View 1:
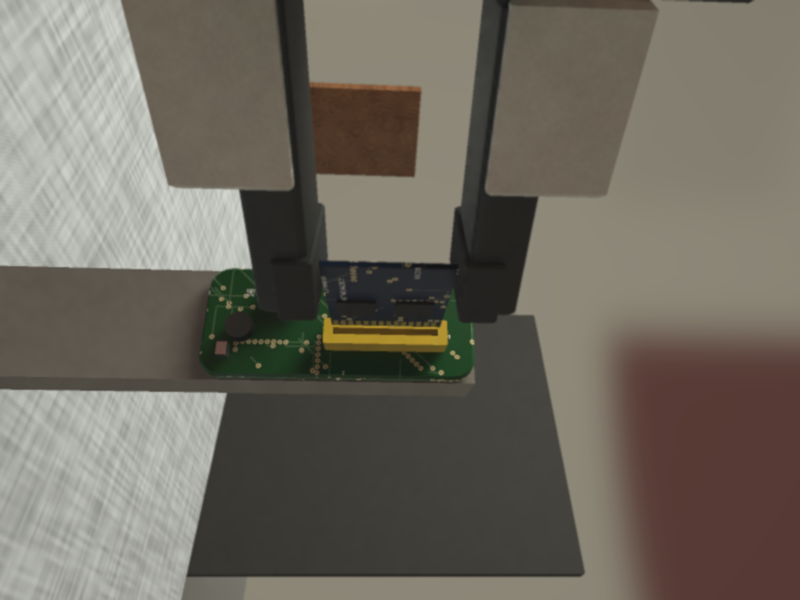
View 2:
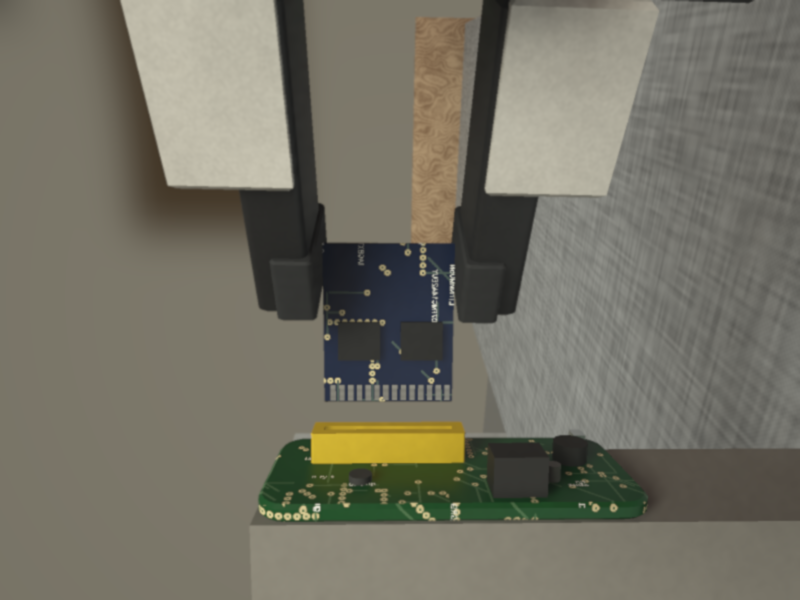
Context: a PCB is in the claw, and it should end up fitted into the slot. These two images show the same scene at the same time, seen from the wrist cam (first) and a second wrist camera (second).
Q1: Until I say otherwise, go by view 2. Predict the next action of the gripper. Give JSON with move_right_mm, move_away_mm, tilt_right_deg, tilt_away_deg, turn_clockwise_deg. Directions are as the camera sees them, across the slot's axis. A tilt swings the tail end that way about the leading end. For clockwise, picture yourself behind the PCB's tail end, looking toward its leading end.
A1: {"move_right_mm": 0.1, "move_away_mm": 0.0, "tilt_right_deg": 0, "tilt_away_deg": 0, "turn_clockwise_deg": 0}
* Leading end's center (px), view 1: (386, 323)
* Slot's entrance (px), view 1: (385, 331)
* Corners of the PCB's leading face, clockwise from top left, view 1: (332, 319), (439, 322), (440, 327), (331, 325)
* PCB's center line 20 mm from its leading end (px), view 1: (387, 295)
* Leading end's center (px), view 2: (388, 400)
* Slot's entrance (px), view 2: (388, 427)
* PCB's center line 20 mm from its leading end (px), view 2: (388, 315)
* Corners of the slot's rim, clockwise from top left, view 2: (325, 426), (451, 425), (452, 428), (324, 429)
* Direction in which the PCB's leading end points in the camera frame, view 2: [-0.01, 0.99, 0.13]
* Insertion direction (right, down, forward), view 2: [-0.01, 0.99, 0.13]
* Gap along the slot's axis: 0.006 m
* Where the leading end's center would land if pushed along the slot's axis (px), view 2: (388, 427)
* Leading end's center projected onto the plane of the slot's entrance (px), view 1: (385, 331)
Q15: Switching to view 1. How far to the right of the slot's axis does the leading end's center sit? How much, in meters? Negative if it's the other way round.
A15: 0.000
